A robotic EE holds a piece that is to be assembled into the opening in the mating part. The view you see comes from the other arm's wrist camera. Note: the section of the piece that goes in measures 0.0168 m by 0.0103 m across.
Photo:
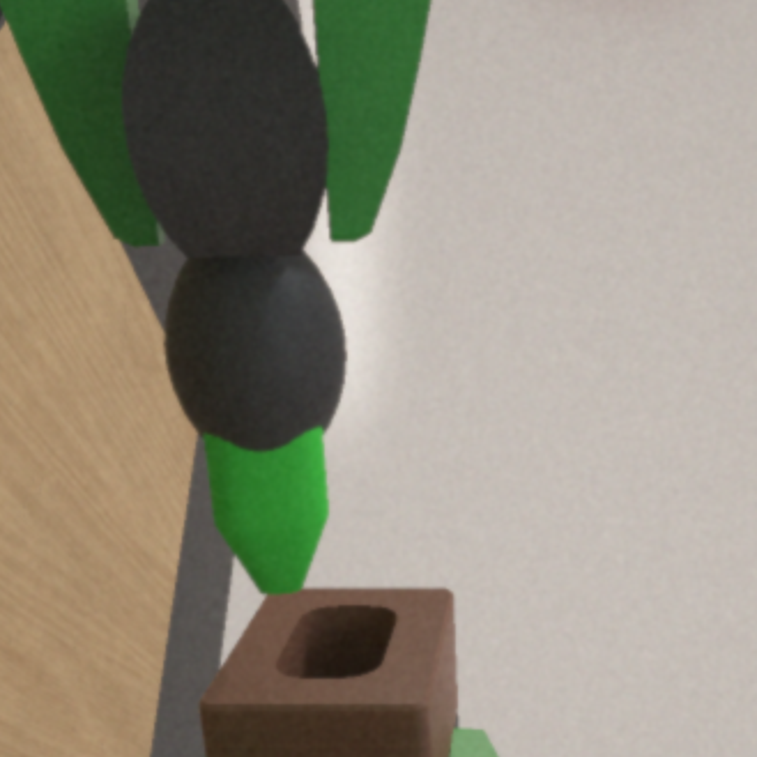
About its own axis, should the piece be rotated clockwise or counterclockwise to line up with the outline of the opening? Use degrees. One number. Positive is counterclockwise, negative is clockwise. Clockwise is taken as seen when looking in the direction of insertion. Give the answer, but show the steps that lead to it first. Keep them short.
Across its tip, its midline runs from (259, 582) to (302, 578)
Matched to the opening, that would run from (260, 580) to (302, 580)
So it's rolled about 13° counterclockwise
Final answer: -13
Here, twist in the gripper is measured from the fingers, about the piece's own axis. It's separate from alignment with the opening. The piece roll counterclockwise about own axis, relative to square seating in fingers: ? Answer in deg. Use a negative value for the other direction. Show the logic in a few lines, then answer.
Across its tip, its midline runs from (259, 582) to (302, 578)
Square in the fingers, that would run from (259, 582) to (302, 578)
So it's rolled about 0°
Final answer: 0
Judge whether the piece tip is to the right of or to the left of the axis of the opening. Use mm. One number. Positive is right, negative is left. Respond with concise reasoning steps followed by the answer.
Tip at (281, 580), opening at (339, 639)
Gap along the axis ≈ 8.4 mm
Pushed straight in, it lands at (288, 656)
Its miss has a component of 52.1 px left
Scale that way ≈ 9.99 px/mm
Offset = 52.1 / 9.99 = 5.2 mm
Final answer: -5.2
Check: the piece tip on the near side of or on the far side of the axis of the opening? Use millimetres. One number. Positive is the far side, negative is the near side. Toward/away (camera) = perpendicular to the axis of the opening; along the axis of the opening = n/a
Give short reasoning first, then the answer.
Tip at (281, 580), opening at (339, 639)
Gap along the axis ≈ 8.4 mm
Pushed straight in, it lands at (288, 656)
Its miss has a component of 11.9 px to the near side
Scale that way ≈ 4.24 px/mm
Offset = 11.9 / 4.24 = 2.8 mm
Final answer: -2.8
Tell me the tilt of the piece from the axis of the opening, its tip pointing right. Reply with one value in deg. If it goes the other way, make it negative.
0
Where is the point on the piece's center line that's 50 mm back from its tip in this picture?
(224, 18)
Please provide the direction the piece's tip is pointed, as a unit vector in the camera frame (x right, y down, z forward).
[0.00, 0.94, 0.35]
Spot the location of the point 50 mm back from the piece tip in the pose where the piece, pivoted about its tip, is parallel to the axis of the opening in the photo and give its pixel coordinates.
(225, 19)
